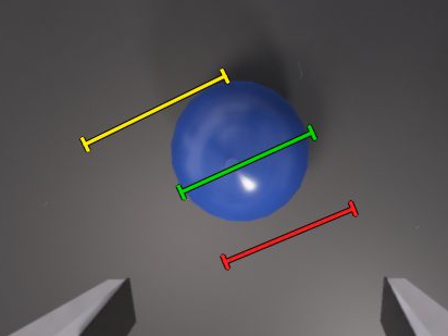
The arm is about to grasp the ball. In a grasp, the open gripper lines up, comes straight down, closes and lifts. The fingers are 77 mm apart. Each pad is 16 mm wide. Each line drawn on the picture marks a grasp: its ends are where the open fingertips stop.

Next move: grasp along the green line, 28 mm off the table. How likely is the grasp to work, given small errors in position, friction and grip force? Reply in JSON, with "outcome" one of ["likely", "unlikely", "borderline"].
{"outcome": "likely"}
